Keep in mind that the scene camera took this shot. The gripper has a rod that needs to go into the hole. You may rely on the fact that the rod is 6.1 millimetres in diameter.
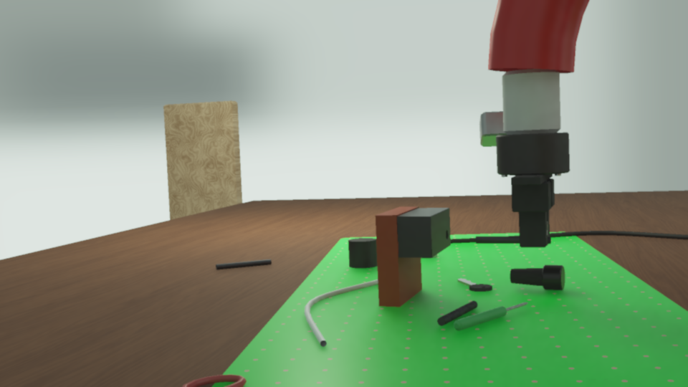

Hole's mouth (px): (447,234)
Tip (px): (476,239)
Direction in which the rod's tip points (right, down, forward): [-0.94, 0.02, 0.35]
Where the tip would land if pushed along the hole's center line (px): (448,239)
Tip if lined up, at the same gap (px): (475,234)
